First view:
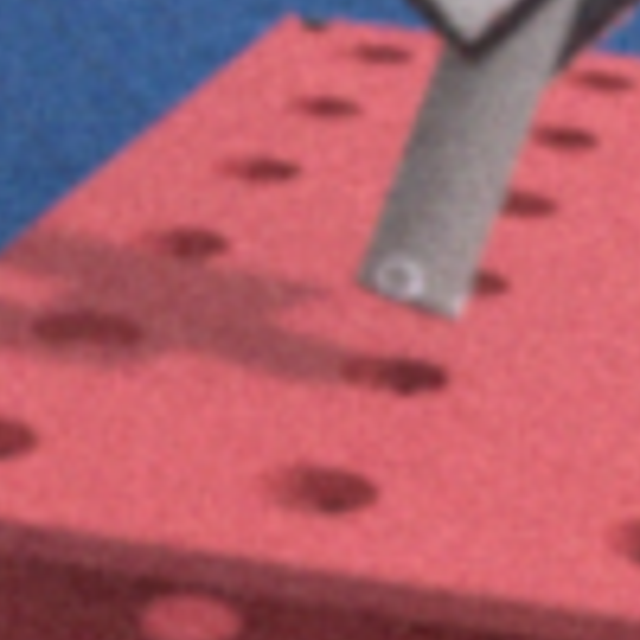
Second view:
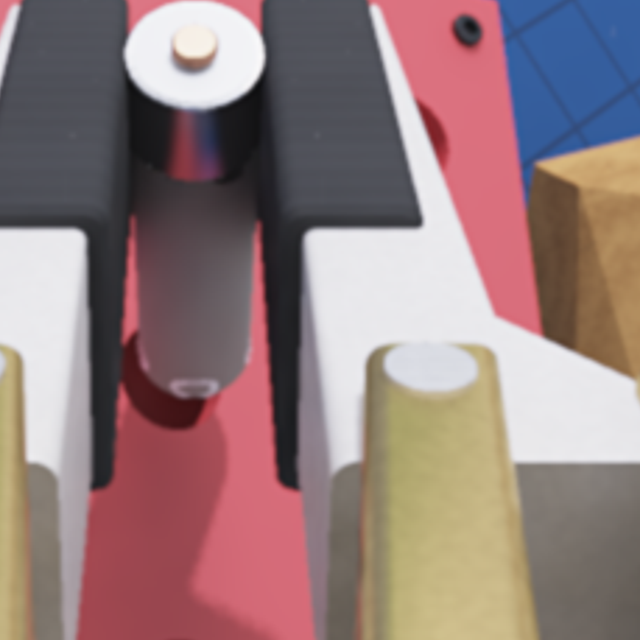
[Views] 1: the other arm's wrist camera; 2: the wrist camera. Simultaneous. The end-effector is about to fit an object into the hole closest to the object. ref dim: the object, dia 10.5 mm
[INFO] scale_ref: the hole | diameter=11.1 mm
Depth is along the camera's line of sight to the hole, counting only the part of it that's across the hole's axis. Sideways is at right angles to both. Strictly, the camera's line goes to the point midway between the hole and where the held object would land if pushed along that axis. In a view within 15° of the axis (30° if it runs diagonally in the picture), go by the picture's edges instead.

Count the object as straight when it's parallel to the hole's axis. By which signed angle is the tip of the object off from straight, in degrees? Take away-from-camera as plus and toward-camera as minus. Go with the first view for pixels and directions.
-23°
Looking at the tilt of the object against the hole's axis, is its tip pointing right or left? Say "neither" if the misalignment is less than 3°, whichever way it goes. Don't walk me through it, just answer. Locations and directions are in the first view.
Left
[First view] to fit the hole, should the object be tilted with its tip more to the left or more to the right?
right
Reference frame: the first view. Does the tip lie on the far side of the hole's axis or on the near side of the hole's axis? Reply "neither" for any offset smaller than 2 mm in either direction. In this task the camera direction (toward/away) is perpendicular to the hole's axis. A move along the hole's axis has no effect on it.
neither
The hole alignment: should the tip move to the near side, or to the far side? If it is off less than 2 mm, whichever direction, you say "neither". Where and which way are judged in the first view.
neither
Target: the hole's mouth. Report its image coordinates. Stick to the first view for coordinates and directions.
(394,374)
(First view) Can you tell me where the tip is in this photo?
(403,304)
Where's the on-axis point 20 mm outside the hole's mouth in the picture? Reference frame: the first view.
(409,169)
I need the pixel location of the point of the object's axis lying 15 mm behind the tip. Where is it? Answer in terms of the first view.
(460,154)
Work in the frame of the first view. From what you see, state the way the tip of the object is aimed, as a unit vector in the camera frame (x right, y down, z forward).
[-0.35, 0.94, 0.04]
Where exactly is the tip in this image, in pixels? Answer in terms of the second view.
(194,349)
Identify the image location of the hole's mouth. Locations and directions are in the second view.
(171,374)
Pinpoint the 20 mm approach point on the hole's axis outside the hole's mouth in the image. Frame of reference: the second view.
(269,307)
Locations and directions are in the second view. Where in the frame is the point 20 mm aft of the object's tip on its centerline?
(194,230)
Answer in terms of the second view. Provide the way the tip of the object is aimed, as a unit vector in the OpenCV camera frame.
[0.00, 0.62, 0.78]
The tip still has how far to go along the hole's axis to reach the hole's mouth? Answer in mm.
7 mm
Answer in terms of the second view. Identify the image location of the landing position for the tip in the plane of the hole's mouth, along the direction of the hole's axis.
(163,371)
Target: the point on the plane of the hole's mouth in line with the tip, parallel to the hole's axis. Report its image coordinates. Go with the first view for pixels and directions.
(398,372)
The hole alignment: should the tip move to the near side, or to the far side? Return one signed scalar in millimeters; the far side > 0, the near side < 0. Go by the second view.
0
